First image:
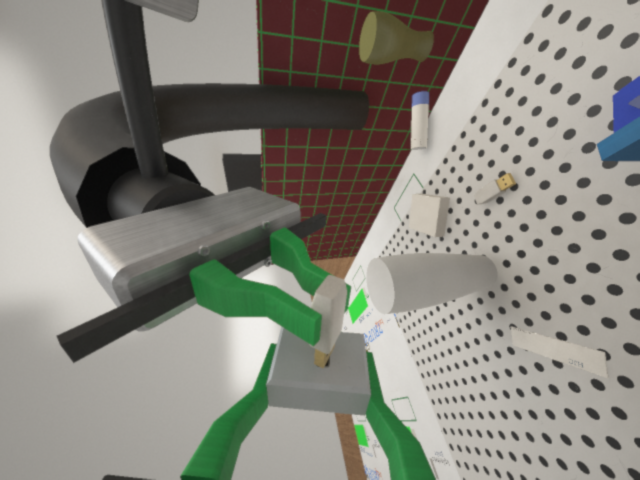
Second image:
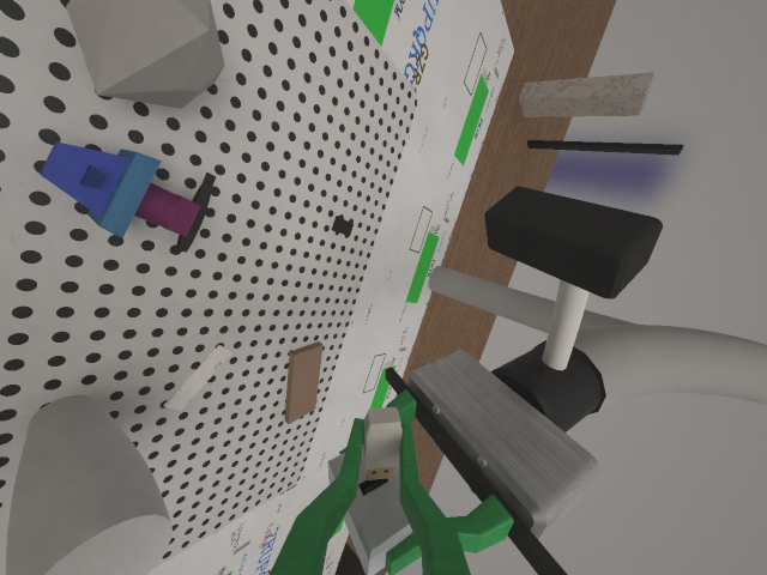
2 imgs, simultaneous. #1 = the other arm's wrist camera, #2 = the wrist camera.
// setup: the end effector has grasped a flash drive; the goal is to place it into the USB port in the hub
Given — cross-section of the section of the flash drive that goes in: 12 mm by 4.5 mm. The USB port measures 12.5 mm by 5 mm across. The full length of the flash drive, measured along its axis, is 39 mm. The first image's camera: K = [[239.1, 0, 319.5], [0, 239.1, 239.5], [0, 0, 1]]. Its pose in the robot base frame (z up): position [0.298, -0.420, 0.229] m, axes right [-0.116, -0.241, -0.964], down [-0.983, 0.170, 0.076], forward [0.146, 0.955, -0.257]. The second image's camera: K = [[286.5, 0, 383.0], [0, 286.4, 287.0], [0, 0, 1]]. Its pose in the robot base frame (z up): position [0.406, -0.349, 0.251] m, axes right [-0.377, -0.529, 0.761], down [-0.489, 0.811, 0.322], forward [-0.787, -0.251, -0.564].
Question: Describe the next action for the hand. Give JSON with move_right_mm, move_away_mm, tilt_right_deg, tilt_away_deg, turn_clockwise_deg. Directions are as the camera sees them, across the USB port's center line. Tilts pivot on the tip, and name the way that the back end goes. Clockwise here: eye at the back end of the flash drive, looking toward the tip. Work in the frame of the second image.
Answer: {"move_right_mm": -2.3, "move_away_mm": -2.2, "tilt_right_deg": 0, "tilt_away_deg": 0, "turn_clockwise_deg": -23}
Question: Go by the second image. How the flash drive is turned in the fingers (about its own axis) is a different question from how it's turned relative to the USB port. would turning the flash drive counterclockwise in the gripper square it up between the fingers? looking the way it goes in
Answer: no
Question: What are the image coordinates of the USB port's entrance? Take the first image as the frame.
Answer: (323, 352)
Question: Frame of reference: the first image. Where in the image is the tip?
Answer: (324, 355)
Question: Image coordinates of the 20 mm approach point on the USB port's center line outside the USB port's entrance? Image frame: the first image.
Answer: (326, 322)
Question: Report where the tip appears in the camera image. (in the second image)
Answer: (378, 474)
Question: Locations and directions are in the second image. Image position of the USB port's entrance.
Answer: (373, 482)
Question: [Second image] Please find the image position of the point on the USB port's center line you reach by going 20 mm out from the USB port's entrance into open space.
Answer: (375, 455)
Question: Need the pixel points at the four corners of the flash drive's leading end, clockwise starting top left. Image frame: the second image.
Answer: (365, 470), (391, 467), (392, 478), (366, 481)
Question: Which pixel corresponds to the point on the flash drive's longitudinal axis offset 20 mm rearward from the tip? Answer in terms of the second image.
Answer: (381, 446)
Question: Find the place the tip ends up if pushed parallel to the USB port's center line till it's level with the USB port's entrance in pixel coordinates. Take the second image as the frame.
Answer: (378, 478)
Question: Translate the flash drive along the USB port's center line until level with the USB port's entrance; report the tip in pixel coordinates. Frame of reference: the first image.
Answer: (324, 359)
